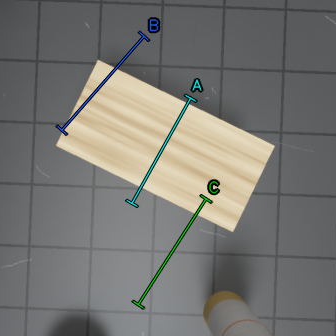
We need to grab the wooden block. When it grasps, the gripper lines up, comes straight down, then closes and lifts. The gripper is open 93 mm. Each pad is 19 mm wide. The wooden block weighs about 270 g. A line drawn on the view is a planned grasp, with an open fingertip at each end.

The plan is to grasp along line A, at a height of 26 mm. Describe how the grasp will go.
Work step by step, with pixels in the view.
Open fingertips: (131, 203) and (190, 98)
Way in: clear.
The fingers overlap it by 31 mm from their tips.
Width at the pads: 62 mm
Once gripped, the pads press on it head-on.
Weight: about 270 g
Center of mass: (161, 150), 1 mm horizontally from the middle of where it's gripped
The pads can hold that.
Answer: It's held firmly, and lifts cleanly.
